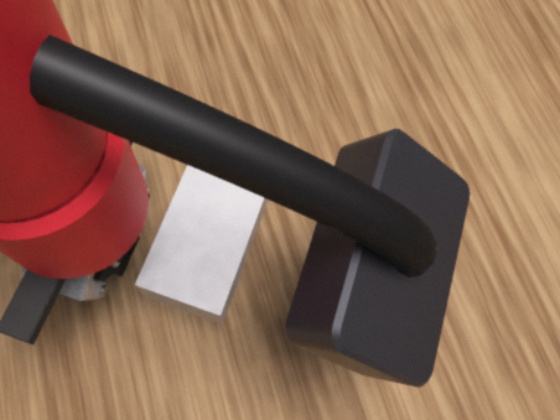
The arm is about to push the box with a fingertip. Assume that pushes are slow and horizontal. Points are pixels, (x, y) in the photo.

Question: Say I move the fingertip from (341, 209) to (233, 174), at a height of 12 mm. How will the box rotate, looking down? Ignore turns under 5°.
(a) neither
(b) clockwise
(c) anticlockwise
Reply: c
